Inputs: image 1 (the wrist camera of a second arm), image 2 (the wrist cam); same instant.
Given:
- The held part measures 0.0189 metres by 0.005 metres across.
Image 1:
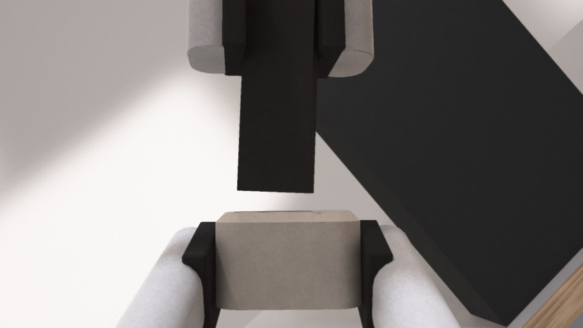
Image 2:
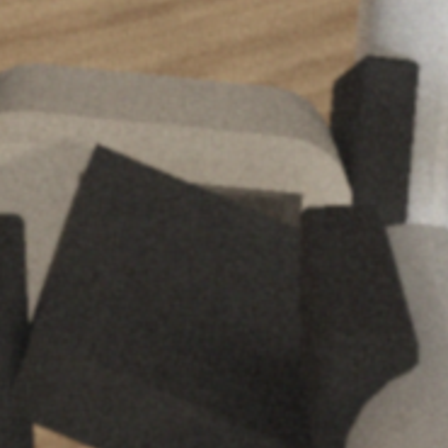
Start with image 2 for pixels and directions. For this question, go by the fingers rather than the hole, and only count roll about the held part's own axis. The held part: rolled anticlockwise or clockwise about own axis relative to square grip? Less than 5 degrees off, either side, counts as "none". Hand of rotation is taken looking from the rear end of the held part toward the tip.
clockwise

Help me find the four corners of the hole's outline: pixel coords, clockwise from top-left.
(78,171), (303,193), (295,259), (72,238)

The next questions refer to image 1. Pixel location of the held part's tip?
(274,192)

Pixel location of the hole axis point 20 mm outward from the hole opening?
(273,133)

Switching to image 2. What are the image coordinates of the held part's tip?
(186,211)

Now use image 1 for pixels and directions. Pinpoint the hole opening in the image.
(273,211)

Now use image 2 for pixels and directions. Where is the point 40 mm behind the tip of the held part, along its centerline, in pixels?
(165,377)

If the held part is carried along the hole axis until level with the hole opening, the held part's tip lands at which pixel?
(185,195)

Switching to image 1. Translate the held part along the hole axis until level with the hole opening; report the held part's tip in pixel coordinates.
(275,211)

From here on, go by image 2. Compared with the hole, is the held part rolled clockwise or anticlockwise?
clockwise

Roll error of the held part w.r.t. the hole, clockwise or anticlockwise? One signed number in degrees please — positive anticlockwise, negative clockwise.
-17

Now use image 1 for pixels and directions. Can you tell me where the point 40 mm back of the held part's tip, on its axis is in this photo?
(280,37)

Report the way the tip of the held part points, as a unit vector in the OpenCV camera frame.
[-0.04, 1.00, -0.07]

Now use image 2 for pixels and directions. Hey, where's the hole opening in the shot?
(188,215)

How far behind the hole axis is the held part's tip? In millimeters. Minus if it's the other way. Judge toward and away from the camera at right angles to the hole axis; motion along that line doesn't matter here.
-2

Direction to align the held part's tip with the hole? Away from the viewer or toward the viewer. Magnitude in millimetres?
away, 2 mm

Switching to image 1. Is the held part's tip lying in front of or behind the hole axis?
in front

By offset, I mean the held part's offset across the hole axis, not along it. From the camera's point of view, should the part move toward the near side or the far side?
Toward the far side.
